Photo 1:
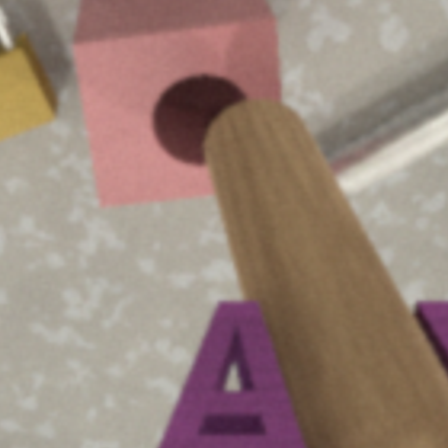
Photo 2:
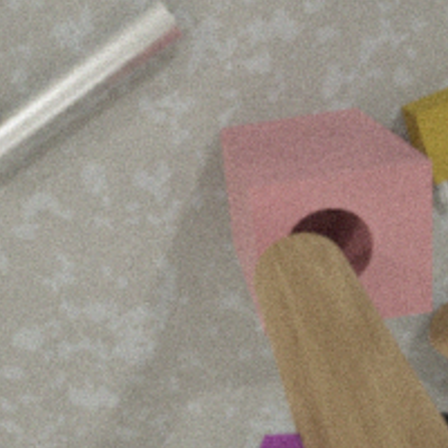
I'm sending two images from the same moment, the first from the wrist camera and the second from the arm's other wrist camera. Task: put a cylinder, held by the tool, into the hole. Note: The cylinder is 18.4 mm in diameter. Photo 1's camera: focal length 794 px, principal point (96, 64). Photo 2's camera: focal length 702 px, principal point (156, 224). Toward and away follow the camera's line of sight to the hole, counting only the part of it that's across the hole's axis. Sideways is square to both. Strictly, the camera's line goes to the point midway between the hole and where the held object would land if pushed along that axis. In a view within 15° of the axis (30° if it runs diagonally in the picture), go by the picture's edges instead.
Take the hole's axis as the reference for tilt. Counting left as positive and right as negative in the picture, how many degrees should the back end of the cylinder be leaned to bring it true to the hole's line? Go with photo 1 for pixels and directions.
2°
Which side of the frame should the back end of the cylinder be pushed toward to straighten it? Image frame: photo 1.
Left
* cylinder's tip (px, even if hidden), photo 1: (254, 142)
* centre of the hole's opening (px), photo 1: (202, 121)
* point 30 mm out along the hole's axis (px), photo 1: (220, 206)
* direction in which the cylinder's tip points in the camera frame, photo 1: [0.00, -0.37, 0.93]
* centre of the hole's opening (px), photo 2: (328, 250)
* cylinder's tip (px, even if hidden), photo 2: (298, 272)
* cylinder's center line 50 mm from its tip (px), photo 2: (370, 437)
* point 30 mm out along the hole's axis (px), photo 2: (374, 321)
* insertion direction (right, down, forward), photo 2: [-0.03, -0.36, 0.93]
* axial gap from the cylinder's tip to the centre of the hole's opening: 9.4 mm
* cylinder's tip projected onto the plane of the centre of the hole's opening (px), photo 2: (288, 253)
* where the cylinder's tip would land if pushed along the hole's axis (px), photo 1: (247, 119)
